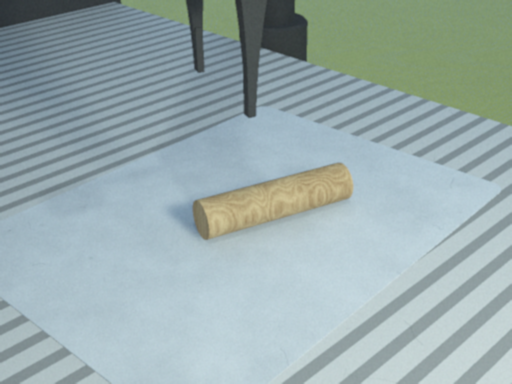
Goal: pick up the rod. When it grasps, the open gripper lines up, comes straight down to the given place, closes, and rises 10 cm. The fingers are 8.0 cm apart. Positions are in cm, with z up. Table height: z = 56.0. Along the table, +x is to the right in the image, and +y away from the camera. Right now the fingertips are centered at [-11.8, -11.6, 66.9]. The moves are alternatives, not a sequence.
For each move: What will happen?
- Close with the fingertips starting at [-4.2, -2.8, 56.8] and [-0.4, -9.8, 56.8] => The fingers miss it, and close on air.
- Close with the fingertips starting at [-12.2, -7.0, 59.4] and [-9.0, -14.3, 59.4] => The fingers miss it, and close on air.
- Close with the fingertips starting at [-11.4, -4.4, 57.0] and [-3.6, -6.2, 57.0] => A finger hits the rod on the way in.
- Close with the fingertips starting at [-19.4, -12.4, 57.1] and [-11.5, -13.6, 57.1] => A finger catches its edge, and pushes it aside.
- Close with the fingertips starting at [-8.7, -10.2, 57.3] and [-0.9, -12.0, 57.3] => A finger hits the rod on the way in.
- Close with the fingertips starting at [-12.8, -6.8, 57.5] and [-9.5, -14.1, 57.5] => It's held firmly, and lifts cleanly.
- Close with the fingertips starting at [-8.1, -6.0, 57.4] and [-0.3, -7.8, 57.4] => It slips out as the fingers close.
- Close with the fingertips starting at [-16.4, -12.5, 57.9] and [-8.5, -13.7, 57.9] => It slips out as the fingers close.
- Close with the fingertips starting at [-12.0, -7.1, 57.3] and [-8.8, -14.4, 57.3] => It's held firmly, and lifts cleanly.
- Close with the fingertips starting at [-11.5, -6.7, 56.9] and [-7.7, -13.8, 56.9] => It's held firmly, and lifts cleanly.
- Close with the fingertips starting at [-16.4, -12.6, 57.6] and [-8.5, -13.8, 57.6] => It slips out as the fingers close.
